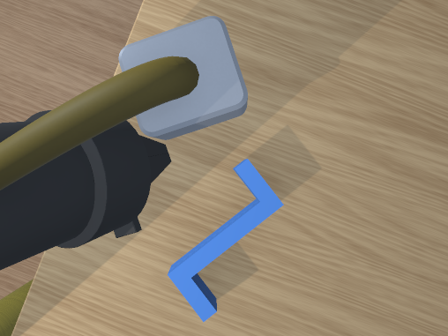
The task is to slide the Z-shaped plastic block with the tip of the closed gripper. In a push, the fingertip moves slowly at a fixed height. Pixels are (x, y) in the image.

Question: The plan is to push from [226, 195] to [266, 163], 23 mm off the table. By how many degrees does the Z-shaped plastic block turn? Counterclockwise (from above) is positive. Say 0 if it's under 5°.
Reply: -11
